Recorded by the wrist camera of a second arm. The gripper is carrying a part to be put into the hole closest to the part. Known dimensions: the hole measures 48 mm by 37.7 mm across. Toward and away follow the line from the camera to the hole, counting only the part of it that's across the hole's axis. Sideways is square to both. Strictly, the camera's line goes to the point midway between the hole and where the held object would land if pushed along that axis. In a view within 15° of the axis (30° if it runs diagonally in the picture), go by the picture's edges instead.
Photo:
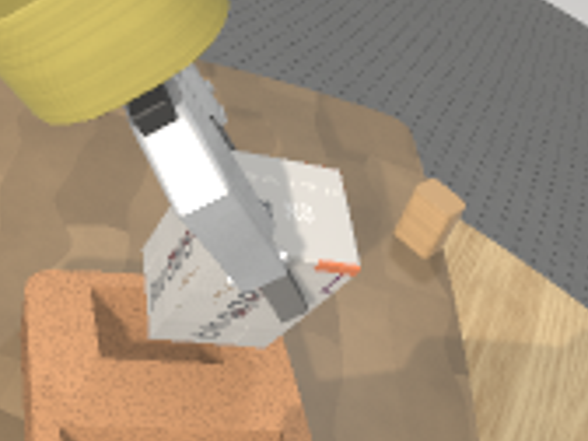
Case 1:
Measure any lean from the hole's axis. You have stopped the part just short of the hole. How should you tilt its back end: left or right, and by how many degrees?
Left, 12°
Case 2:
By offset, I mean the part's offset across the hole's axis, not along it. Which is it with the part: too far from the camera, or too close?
Too far from the camera, 8 mm.
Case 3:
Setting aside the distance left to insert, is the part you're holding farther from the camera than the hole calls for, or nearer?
Farther
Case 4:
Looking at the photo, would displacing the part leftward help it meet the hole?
Yes
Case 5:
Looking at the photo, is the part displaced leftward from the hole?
No
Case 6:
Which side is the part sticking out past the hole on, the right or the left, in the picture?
right
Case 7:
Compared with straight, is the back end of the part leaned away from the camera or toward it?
Toward the camera
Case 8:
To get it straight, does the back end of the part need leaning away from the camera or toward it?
Away from the camera
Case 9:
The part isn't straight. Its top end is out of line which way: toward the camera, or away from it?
toward
